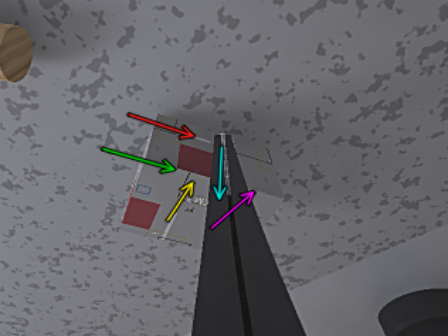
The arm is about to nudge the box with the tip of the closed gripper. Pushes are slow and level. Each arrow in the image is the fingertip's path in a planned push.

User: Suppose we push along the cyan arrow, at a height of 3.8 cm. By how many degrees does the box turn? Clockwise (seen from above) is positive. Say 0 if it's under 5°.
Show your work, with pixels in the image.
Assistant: The push goes from (221, 146) to (219, 198).
In the image, it goes mostly down.
The center of mass is at (199, 186). Projected to the push's height, it's at (198, 207).
The push's line passes right of the center of mass.
Pushing down, right of the center of mass, turns it clockwise.
Answer: 17
